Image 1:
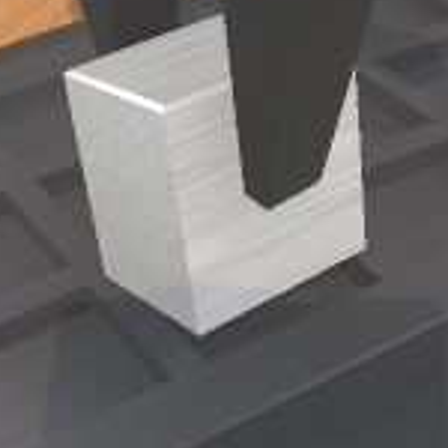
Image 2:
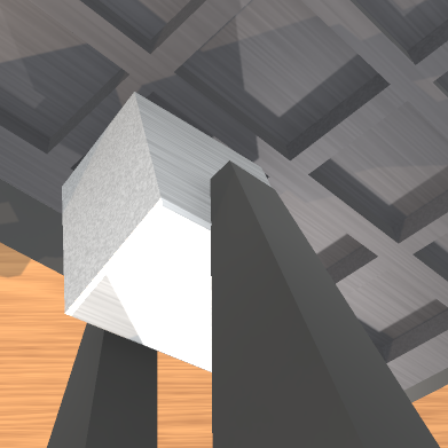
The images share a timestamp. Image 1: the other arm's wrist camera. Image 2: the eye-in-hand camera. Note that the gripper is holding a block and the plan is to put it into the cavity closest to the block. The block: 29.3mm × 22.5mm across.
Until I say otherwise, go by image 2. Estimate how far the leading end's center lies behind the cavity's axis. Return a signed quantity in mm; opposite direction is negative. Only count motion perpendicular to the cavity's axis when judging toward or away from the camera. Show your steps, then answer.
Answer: Image 2: leading end at (163, 174), cavity at (171, 172)
Image 1: leading end at (235, 264), cavity at (250, 274)
Let g be the gap along the axis, d the offset away from image 2's camera, and s the offset to the right in image 2
s ≈ -1.5 mm
In image 2 it looks 0.3 mm out along the axis: 0.66 g + 0.75 d + 0.01 s = 0.3
In image 1 it looks -2.2 mm across the axis (right is positive): 0.98 d + 0.19 s = -2.2
Solving: g = 2.7 mm, d = -2.0 mm
Answer: -2.0

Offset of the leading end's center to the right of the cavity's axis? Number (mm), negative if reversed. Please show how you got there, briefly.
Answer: Leading end at (163, 174), cavity at (171, 172)
Gap along the axis ≈ 2.7 mm
Pushed straight in, it lands at (163, 165)
Its miss has a component of 8.0 px to the left
Scale that way ≈ 5.31 px/mm
Offset = 8.0 / 5.31 = 1.5 mm
Answer: -1.5

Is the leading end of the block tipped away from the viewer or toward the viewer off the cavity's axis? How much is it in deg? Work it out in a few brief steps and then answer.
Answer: If it were straight, the block would be seen about 42° from end-on
It's seen about 34° from end-on
Its tail end leans 42 - 34 = 8° toward the viewer, so its leading end points away from the viewer
Answer: Away, 8 degrees

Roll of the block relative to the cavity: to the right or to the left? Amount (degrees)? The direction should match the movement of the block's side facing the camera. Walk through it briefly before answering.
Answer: Across its leading end, its midline runs from (130, 215) to (198, 132)
Matched to the cavity, that would run from (126, 213) to (202, 134)
So it's rolled about 5° to the left
Answer: Left, 5 degrees

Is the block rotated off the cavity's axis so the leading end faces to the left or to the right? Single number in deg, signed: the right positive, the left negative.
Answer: -7

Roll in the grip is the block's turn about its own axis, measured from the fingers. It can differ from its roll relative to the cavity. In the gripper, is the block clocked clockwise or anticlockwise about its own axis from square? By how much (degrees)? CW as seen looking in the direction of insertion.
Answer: 0 degrees
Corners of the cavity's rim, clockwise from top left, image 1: (119, 270), (288, 200), (383, 280), (206, 362)
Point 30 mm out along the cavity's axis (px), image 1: (252, 95)
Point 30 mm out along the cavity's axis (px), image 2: (178, 303)
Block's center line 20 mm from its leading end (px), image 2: (182, 244)
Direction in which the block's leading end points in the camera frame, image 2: [-0.17, -0.48, 0.86]
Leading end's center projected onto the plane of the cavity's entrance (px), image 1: (235, 279)
